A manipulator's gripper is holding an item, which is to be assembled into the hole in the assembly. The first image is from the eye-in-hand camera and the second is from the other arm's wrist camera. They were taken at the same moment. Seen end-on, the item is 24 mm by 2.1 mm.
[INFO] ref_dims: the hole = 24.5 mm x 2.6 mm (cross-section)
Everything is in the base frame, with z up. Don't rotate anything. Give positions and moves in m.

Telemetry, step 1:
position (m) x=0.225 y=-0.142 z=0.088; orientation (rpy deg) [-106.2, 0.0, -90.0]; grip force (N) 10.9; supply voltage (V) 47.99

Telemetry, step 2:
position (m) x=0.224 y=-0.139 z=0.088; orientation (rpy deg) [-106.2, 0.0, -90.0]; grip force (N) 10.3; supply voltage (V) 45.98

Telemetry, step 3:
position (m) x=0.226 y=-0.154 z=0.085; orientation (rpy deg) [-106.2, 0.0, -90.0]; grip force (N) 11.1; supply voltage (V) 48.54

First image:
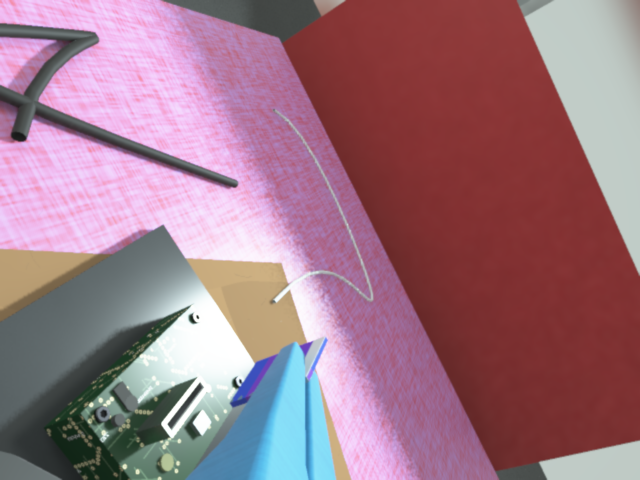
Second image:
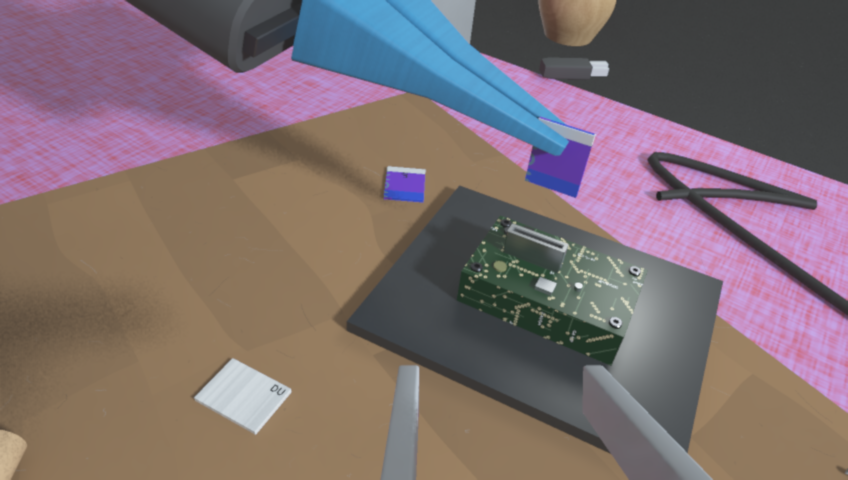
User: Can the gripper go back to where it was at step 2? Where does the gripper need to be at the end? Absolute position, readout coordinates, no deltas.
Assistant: x=0.224 y=-0.139 z=0.088
